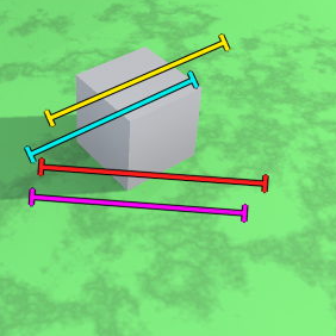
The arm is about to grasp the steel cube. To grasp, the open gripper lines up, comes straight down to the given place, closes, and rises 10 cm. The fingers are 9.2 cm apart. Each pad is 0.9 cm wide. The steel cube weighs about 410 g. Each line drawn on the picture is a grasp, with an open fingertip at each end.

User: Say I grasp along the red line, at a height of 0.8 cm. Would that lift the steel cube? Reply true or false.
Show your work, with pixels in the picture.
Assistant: Open fingertips: (41, 166) and (265, 183)
Way in: clear.
The fingers overlap it by 2.9 cm from their tips.
They meet a corner or a slope.
That's too steep for friction to hold.
Answer: false
